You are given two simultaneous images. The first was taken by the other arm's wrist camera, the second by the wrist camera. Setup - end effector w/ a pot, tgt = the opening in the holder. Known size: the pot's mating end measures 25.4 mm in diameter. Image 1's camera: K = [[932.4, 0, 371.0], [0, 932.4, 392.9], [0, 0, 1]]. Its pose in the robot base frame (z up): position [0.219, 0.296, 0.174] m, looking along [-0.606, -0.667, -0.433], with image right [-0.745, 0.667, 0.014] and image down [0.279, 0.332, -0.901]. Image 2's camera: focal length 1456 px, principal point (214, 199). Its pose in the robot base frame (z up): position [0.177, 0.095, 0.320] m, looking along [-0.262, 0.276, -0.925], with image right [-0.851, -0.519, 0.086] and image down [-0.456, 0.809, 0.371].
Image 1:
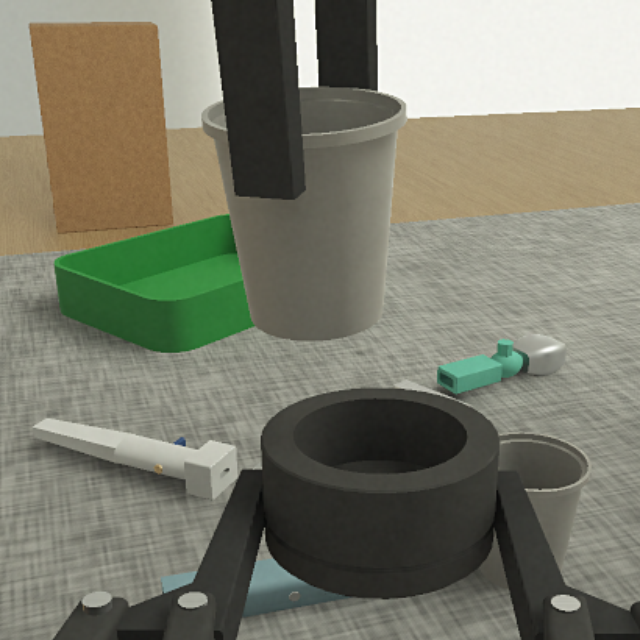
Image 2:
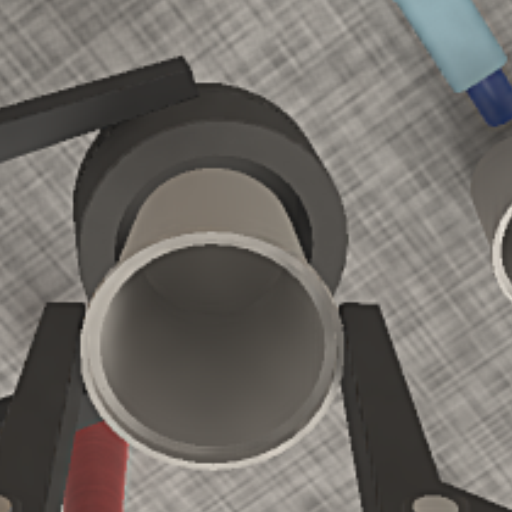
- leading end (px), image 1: (317, 311)
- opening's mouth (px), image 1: (380, 433)
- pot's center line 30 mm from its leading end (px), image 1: (307, 156)
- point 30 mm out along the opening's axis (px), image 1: (381, 291)
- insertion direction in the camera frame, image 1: [-0.01, 0.92, 0.39]
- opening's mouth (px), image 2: (214, 249)
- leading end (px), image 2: (212, 244)
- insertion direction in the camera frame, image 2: [-0.13, -0.35, 0.93]
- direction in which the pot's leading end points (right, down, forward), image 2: [0.00, -0.36, 0.93]
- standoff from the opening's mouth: 25.9 mm
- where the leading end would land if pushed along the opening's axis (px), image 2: (194, 187)
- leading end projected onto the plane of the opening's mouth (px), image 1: (319, 432)
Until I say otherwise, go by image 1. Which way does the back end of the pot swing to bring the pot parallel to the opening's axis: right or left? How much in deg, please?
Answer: right, 2.1°
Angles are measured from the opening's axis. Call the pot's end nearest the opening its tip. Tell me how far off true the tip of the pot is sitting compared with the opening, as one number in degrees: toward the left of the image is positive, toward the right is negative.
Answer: -2.1°
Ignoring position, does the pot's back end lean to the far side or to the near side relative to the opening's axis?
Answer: near side
